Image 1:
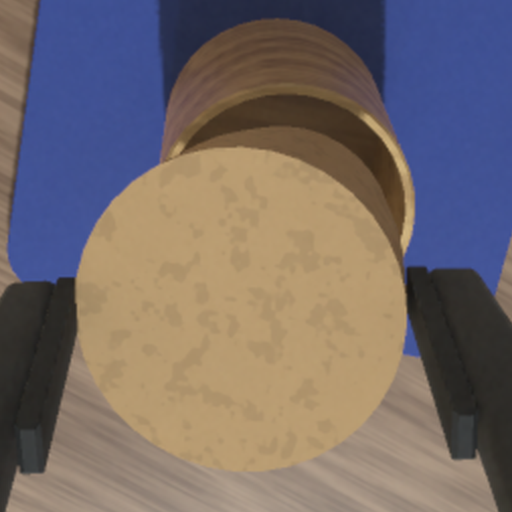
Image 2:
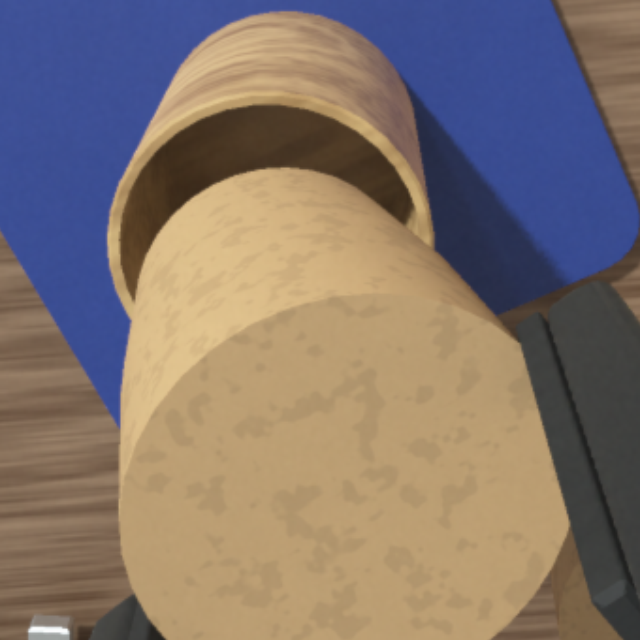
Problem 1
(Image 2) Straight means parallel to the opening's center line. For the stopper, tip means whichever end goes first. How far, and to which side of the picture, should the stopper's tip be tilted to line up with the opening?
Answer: 11° to the right

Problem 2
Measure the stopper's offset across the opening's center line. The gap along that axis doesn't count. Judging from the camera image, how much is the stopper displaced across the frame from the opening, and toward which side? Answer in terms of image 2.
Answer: 1.4 mm toward the right

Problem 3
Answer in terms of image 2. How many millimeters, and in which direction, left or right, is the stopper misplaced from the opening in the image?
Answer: 1.4 mm, right

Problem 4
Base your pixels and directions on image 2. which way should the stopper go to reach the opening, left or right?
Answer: left
